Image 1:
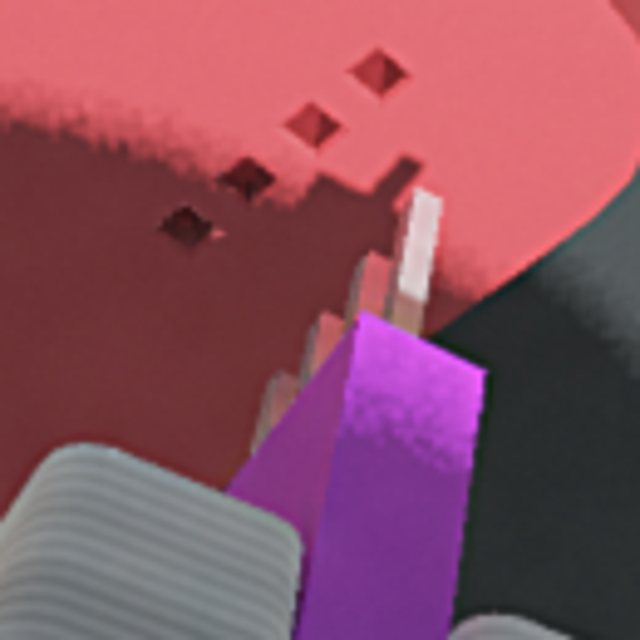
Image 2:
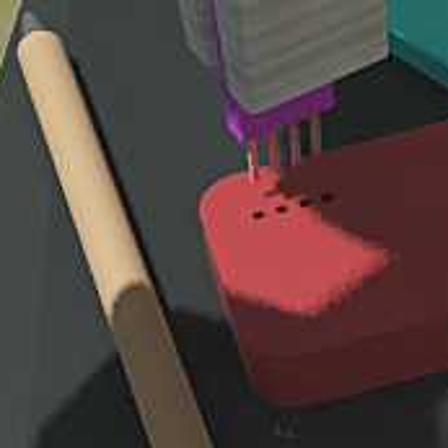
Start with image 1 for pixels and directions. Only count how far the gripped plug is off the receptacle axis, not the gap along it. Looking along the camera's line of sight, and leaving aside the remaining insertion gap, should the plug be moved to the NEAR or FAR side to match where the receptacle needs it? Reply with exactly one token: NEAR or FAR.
NEAR
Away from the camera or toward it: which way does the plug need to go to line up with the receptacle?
toward
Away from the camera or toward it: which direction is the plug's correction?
Toward the camera.
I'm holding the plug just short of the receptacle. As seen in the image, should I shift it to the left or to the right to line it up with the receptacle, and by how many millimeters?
To the left, 3.3 mm
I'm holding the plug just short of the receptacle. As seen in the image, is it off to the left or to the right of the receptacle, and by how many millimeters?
To the right, 3.3 mm
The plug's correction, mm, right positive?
-3.3 mm
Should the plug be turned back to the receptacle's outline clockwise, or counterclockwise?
clockwise
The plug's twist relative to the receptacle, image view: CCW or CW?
CCW
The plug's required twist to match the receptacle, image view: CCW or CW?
CW
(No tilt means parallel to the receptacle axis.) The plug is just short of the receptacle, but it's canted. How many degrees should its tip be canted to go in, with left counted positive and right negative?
+3°
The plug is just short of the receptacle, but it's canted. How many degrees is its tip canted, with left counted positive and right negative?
-3°
